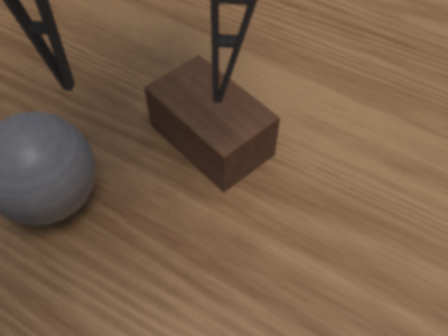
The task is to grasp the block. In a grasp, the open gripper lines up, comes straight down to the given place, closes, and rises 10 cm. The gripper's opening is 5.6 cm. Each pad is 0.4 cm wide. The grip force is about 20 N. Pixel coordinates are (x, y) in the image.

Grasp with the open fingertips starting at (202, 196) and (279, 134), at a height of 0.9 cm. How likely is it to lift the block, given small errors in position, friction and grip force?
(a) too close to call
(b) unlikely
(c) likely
a
